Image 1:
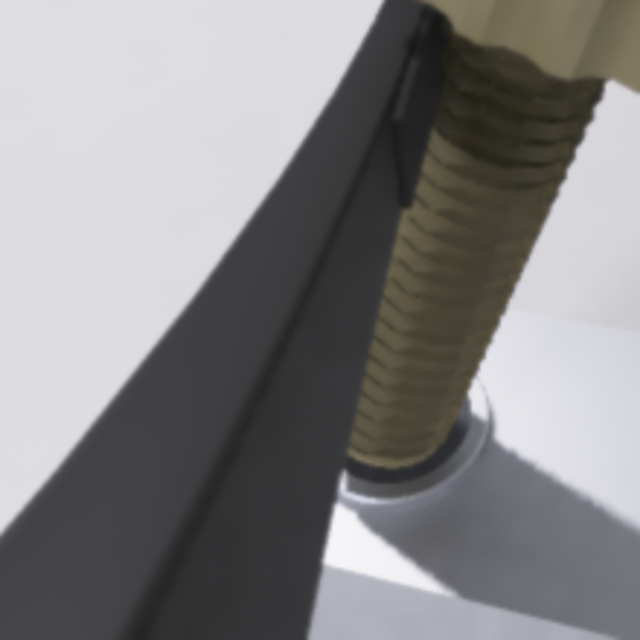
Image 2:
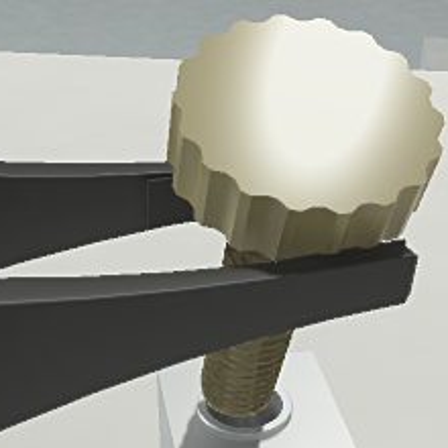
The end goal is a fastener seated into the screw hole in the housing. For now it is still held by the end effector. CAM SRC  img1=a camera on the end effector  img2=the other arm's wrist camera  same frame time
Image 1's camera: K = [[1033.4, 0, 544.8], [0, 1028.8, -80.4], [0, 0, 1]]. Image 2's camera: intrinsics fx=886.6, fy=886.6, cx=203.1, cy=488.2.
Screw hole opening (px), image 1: [398, 417]
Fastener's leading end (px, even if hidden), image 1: [385, 403]
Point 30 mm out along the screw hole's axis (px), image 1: [375, 254]
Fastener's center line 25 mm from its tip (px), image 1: [435, 278]
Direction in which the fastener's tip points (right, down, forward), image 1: [-0.32, 0.84, 0.43]
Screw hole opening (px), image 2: [244, 403]
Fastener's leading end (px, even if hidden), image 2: [236, 387]
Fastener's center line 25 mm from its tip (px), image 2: [251, 330]
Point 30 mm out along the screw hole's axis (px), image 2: [248, 305]
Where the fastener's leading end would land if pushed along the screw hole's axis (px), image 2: [235, 403]
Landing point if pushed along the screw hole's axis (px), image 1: [389, 430]
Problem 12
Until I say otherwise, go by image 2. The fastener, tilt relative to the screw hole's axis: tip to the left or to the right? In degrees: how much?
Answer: Left, 7.4°
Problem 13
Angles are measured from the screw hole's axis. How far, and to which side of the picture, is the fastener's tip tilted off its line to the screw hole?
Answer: 7.4° to the left
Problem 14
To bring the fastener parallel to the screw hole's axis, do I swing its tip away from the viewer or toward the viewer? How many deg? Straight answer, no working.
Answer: Toward, 20.2°
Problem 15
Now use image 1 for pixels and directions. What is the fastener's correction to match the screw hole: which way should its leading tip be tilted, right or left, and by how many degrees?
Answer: Right, 19.8 degrees
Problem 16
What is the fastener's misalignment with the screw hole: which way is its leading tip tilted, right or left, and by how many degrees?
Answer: Left, 19.8 degrees
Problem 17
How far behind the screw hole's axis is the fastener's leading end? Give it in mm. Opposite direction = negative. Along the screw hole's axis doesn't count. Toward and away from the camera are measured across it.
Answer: -1.7
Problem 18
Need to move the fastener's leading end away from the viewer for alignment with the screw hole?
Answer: Yes
